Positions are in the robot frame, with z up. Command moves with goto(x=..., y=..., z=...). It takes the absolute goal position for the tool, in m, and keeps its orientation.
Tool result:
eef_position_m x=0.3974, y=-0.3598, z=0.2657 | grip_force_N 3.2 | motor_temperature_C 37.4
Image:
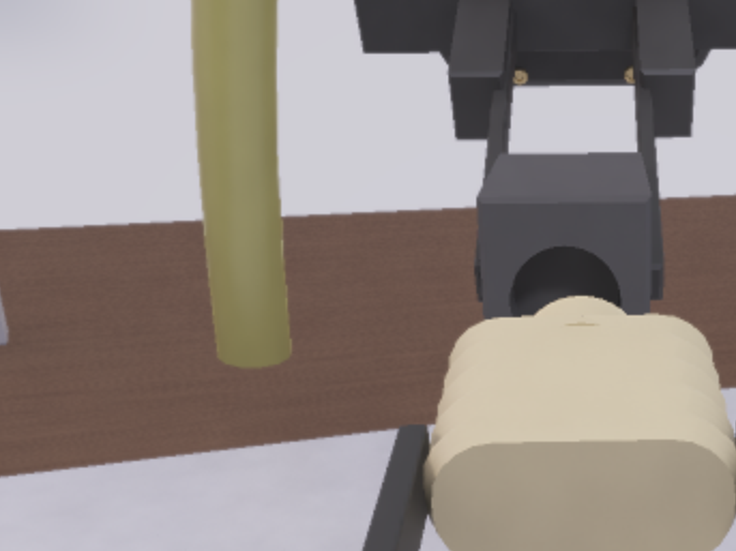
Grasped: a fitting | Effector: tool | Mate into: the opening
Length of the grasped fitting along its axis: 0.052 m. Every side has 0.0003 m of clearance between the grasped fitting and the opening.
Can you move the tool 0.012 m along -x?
goto(x=0.3854, y=-0.3598, z=0.2657)
